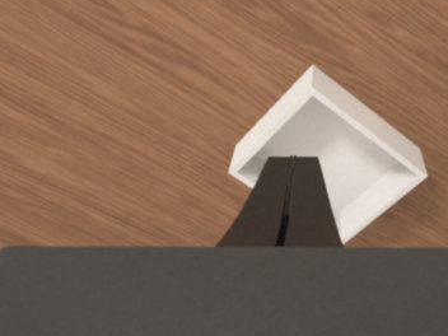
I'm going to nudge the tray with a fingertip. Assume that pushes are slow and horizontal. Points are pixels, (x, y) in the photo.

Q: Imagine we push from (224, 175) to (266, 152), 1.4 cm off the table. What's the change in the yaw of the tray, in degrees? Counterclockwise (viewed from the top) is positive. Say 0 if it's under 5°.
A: -19
